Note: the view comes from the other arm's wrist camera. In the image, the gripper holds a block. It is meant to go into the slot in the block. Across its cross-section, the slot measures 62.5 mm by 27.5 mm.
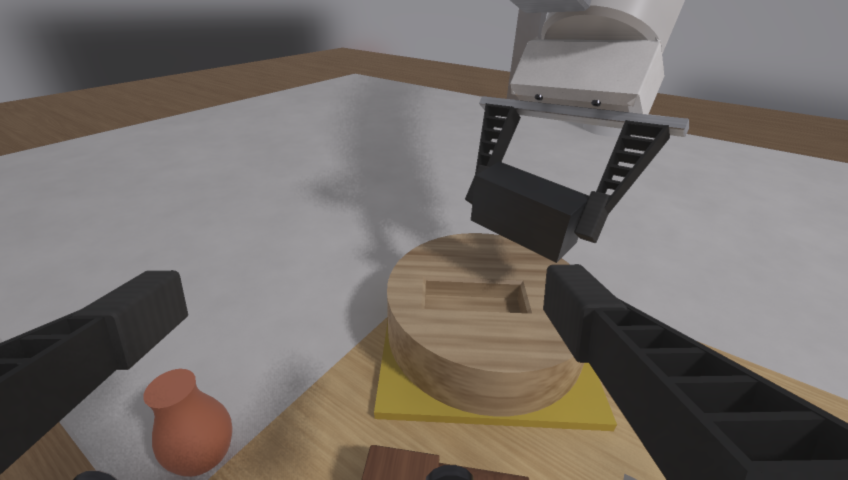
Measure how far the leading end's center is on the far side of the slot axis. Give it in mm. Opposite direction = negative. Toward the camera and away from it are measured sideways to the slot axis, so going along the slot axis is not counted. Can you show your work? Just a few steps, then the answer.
Leading end at (521, 231), slot at (474, 294)
Gap along the axis ≈ 37.8 mm
Pushed straight in, it lands at (512, 280)
Its miss has a component of 20.1 px away from the camera
Scale that way ≈ 0.97 px/mm
Offset = 20.1 / 0.97 = 20.7 mm
Answer: +20.7
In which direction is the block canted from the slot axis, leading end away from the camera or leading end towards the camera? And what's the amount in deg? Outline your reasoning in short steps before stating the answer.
If it were straight, the block would be seen about 59° from end-on
It's seen about 55° from end-on
Its upper end leans 59 - 55 = 4° towards the camera, so its leading end points away from the camera
Answer: 4° away
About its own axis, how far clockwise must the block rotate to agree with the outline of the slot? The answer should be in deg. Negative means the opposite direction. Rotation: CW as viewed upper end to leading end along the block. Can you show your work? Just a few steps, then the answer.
Across its leading end, its midline runs from (482, 213) to (566, 253)
Matched to the slot, that would run from (473, 230) to (570, 233)
So it's rolled about 40° clockwise
Answer: -40
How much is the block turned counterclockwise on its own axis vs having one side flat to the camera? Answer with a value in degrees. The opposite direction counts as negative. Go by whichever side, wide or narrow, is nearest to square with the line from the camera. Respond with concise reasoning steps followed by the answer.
Across its leading end, its midline runs from (482, 213) to (566, 253)
Square to the camera, that would run from (474, 222) to (571, 241)
So it's rolled about 25° clockwise
Answer: -25
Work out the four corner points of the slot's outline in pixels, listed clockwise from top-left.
(425, 278), (520, 282), (528, 311), (424, 306)
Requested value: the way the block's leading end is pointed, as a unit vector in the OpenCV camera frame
[-0.01, 0.78, 0.62]
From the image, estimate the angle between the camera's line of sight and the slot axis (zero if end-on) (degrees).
50
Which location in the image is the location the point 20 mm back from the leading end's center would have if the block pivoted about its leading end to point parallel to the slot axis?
(527, 202)
